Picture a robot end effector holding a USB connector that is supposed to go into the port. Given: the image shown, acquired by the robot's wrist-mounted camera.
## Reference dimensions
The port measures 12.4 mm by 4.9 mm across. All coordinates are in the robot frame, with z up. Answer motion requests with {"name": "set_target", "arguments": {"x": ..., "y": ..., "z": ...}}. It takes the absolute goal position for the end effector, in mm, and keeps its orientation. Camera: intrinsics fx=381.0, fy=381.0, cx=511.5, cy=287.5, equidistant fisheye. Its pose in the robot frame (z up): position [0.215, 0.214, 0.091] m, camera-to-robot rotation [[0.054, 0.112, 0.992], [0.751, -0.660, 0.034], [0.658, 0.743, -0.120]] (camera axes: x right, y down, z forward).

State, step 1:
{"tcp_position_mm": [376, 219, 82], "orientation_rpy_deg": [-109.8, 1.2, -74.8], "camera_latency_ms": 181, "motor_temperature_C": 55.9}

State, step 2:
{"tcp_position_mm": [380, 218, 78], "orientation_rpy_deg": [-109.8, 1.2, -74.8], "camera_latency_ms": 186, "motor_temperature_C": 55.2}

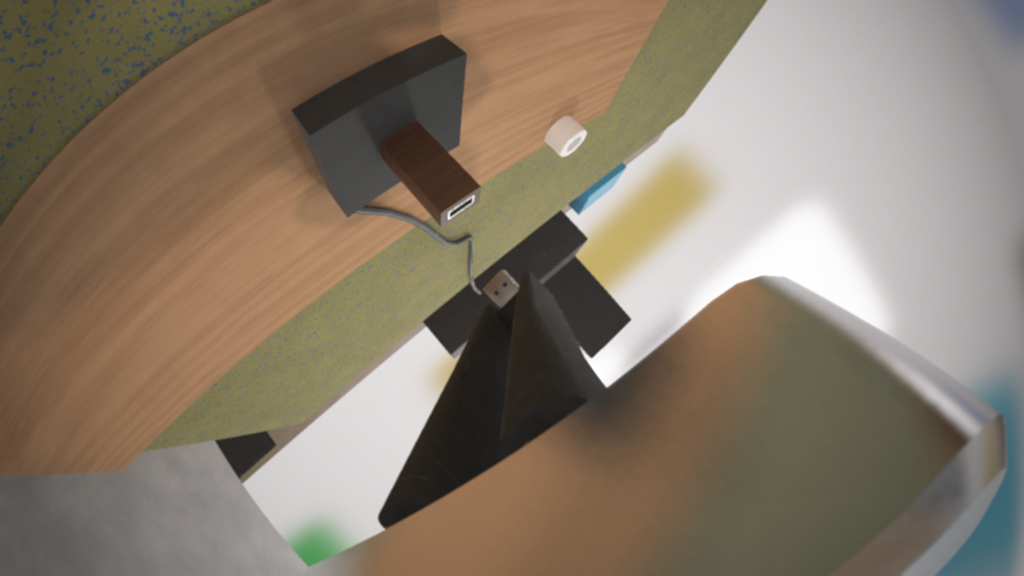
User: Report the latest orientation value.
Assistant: [-109.8, 1.2, -74.8]
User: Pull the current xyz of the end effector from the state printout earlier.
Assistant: [380, 218, 78]
